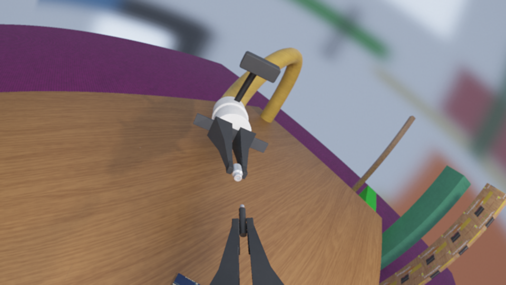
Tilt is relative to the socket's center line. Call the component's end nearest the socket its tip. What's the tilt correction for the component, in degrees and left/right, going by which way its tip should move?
4° left
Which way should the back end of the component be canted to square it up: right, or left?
It should be canted right.
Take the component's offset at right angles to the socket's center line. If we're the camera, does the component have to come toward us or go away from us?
toward us
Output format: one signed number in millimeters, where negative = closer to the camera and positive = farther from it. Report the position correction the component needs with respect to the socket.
-5
